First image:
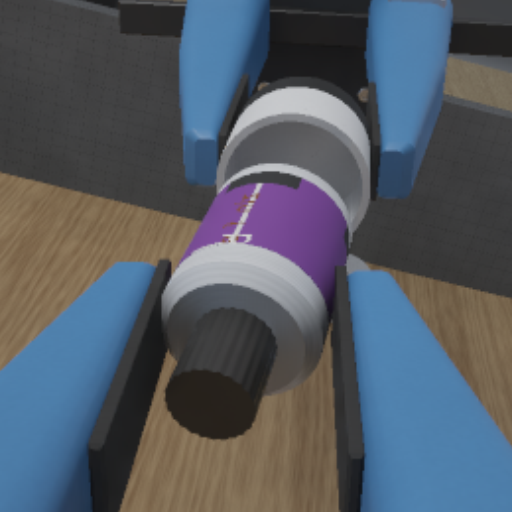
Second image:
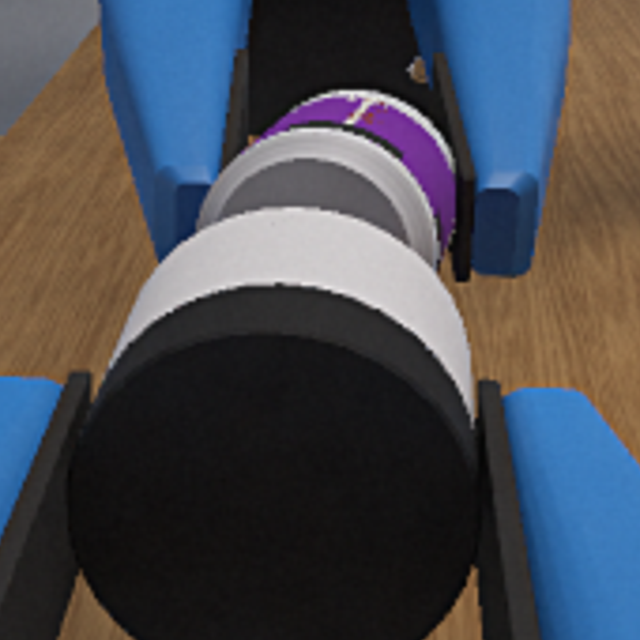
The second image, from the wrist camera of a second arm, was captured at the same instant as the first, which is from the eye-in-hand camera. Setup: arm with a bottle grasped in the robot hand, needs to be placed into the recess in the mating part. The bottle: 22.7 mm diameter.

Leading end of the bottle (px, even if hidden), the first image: [284, 220]
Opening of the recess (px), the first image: [292, 187]
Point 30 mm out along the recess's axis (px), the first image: [276, 265]
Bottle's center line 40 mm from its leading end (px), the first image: [216, 388]
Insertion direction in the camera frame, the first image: [0.07, -0.44, 0.90]
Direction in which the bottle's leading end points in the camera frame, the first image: [0.19, -0.52, 0.83]
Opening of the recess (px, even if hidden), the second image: [296, 373]
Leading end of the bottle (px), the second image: [310, 258]
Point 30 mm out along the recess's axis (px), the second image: [316, 245]
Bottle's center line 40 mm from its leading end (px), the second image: [369, 175]
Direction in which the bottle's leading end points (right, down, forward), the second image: [-0.15, 0.28, -0.95]
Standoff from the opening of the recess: 19.5 mm
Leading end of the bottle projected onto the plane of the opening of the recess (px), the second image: [295, 344]
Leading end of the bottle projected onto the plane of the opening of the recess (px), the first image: [293, 174]

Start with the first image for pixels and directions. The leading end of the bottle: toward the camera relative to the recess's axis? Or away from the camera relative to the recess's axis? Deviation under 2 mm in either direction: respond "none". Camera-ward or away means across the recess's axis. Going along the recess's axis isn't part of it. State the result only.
Toward

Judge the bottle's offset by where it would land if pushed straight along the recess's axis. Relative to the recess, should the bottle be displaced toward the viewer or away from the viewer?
Away from the viewer

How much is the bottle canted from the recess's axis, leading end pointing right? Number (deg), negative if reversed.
5

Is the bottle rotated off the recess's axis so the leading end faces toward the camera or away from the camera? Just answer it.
Toward

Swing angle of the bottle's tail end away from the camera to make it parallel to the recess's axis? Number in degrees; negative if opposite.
-7

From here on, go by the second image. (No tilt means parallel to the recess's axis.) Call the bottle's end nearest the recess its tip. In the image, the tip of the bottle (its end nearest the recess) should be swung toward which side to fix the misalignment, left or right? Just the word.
right

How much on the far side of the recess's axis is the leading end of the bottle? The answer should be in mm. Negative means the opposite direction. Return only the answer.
-2.5
